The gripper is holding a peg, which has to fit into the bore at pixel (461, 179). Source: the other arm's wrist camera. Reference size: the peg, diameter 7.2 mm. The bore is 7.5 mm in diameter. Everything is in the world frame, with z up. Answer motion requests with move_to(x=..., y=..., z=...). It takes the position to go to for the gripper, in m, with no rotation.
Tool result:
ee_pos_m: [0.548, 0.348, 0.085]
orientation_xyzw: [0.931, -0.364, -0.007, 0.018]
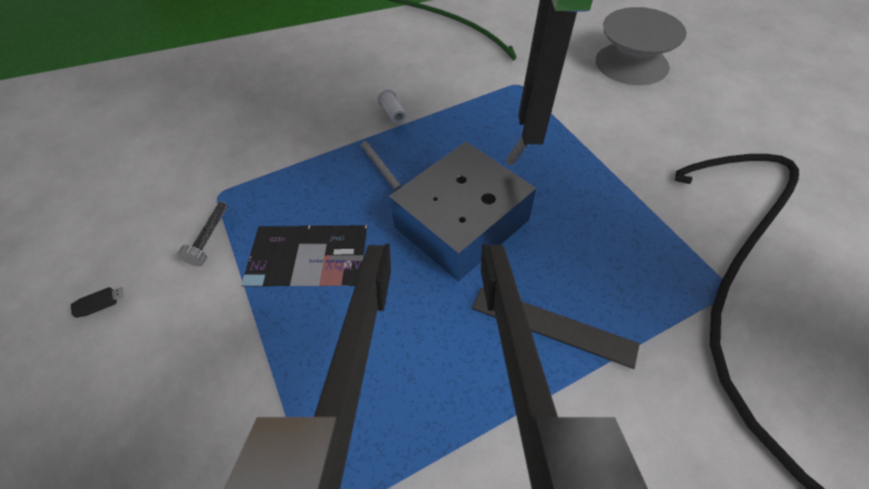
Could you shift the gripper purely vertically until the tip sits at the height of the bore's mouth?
move_to(x=0.548, y=0.348, z=0.075)
